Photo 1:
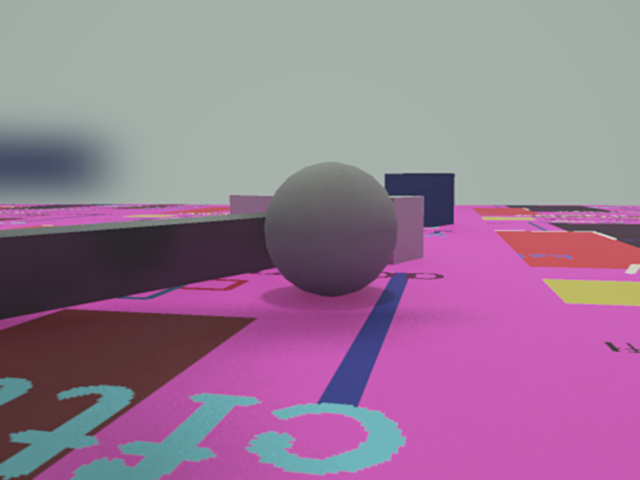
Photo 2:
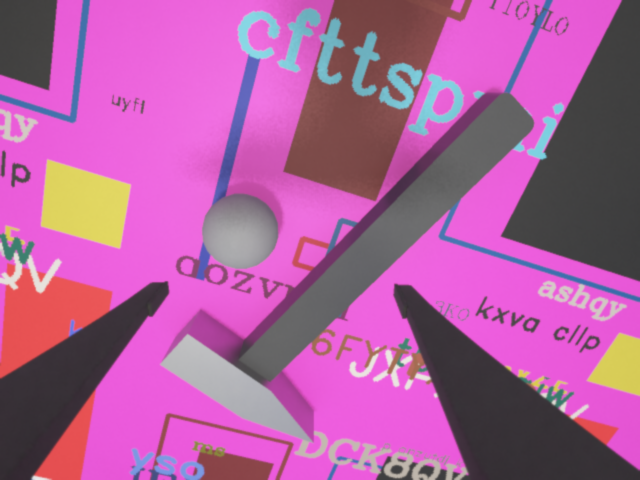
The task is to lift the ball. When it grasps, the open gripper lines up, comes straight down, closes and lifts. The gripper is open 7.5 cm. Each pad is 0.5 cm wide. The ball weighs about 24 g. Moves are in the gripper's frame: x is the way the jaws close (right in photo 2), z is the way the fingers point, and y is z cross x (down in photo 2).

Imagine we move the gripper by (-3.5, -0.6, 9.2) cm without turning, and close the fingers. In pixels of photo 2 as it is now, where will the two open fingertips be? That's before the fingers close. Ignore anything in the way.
(160, 198) and (299, 200)

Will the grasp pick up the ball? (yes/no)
no

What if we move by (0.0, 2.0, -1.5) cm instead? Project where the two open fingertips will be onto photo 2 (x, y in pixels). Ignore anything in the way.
(159, 364) and (397, 366)

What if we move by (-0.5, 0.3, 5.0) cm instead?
(196, 242) and (362, 244)

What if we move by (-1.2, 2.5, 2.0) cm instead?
(162, 319) and (349, 321)

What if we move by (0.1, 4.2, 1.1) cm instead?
(192, 370) and (382, 371)

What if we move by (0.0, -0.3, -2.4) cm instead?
(137, 318) and (410, 321)

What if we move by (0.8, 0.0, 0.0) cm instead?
(192, 287) and (416, 289)
